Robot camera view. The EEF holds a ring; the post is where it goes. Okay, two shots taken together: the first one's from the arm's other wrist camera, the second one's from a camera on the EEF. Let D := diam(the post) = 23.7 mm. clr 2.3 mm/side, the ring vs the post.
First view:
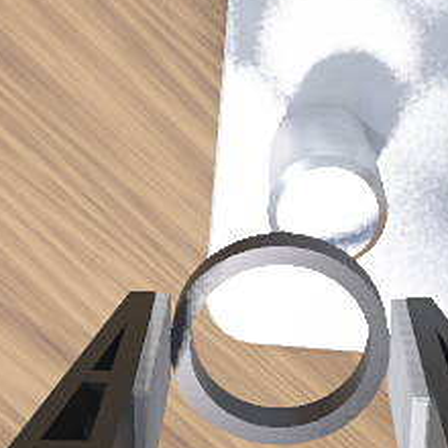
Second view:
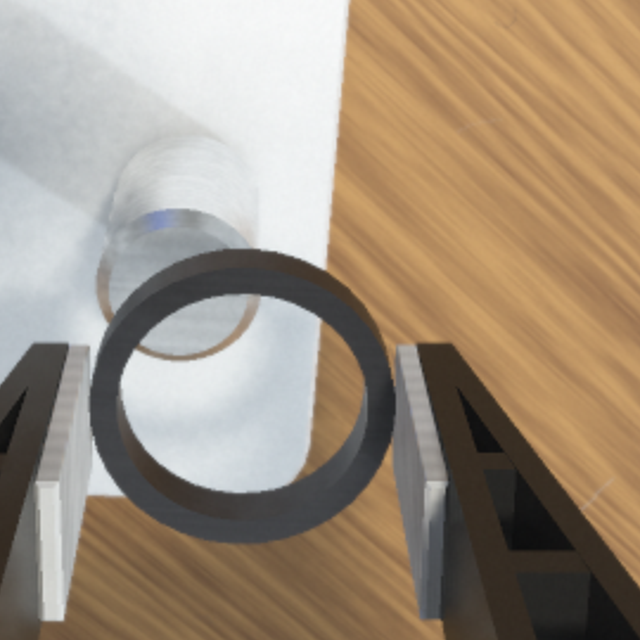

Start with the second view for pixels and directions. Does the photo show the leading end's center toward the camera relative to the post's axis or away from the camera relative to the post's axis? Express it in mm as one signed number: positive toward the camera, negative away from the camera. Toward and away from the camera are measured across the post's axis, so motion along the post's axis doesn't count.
5.5

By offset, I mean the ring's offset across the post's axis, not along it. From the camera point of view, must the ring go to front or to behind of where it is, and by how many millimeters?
To behind, 5.5 mm
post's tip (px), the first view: (327, 215)
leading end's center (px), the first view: (280, 330)
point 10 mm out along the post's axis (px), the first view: (330, 236)
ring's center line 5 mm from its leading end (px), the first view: (280, 345)
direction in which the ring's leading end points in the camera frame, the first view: [-0.01, -0.26, 0.96]
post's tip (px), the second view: (178, 291)
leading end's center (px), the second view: (242, 385)
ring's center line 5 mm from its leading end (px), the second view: (242, 406)
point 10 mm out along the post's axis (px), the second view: (175, 323)
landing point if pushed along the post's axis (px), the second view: (243, 258)
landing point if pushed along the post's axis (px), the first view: (280, 238)

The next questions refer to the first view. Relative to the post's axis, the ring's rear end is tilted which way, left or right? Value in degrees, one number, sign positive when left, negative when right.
0.0
